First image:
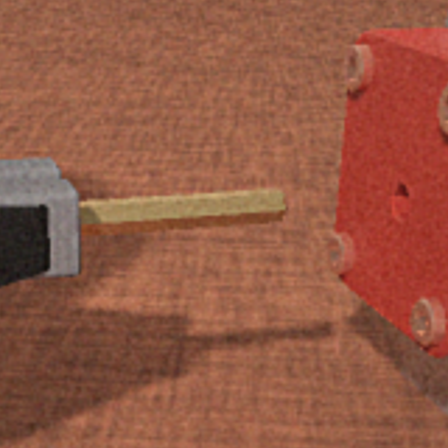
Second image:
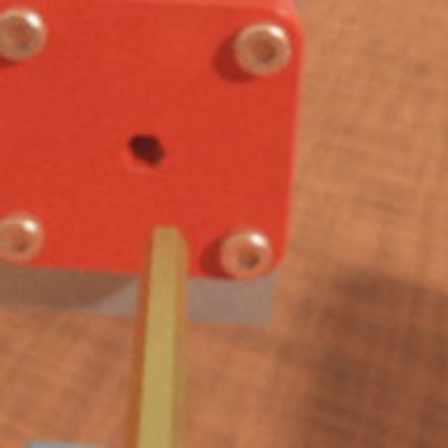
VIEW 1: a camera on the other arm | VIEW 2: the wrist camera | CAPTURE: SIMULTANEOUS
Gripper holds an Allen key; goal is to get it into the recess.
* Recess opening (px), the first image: [399, 202]
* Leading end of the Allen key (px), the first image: [281, 205]
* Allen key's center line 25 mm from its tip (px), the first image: [106, 217]
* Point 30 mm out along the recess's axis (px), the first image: [205, 215]
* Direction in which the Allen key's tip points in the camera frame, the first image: [0.96, -0.12, 0.24]
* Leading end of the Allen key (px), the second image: [165, 242]
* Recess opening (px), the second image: [143, 153]
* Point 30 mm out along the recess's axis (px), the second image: [124, 323]
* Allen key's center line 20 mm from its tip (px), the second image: [157, 397]
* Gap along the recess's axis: 20.1 mm
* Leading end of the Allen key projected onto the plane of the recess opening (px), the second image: [170, 142]
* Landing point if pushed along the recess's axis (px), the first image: [412, 195]

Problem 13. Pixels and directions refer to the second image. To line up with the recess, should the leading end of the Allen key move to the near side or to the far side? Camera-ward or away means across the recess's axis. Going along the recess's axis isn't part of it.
Far side

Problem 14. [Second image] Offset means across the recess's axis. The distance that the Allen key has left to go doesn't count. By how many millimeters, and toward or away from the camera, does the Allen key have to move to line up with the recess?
2.0 mm away from the camera.

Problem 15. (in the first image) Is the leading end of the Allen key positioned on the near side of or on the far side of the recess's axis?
Near side

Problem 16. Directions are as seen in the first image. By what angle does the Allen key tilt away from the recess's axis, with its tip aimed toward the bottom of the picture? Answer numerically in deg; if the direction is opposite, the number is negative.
0
